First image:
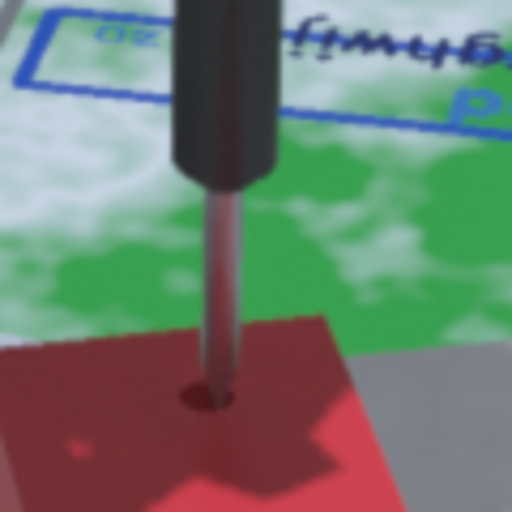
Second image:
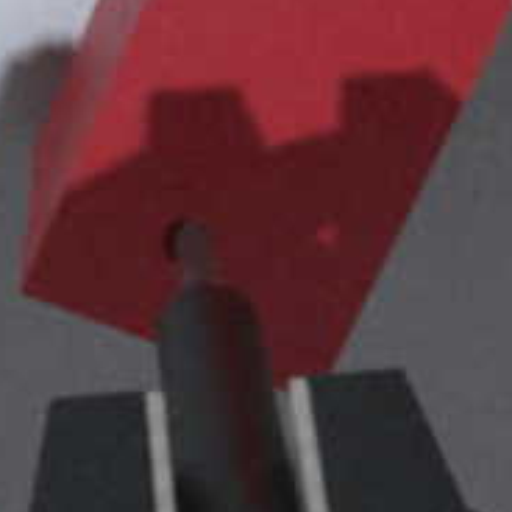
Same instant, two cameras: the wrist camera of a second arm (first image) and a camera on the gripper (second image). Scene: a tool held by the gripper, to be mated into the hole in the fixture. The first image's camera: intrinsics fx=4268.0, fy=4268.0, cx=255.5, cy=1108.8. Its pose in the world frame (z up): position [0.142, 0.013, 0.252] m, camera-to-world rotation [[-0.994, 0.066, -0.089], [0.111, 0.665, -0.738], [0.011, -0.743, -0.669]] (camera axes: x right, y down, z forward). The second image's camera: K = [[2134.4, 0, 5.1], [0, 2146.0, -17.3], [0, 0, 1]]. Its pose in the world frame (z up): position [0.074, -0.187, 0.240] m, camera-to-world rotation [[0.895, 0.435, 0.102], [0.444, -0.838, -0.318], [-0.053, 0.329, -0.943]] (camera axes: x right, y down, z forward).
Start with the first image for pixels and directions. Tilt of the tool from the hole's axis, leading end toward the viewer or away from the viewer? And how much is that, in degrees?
away, 4°
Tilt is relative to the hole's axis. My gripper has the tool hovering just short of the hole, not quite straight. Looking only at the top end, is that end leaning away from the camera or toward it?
Toward the camera.
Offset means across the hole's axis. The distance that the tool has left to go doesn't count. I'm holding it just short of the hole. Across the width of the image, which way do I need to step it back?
To the left.
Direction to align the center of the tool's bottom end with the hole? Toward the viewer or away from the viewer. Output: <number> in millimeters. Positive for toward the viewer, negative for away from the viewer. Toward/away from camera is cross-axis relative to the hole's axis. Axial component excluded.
-1.9
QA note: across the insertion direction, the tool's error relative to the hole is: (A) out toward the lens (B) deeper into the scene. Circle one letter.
A
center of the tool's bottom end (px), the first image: (219, 408)
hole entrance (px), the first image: (206, 396)
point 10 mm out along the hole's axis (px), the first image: (207, 277)
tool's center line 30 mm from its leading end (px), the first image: (226, 52)
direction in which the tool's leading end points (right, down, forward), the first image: [-0.02, 0.69, 0.72]
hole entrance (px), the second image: (186, 242)
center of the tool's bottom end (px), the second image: (190, 220)
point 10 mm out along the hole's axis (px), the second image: (190, 299)
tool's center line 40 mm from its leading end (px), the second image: (227, 454)
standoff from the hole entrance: 0.2 mm
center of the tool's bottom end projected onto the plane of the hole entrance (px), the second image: (190, 219)
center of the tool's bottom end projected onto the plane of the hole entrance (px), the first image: (219, 410)
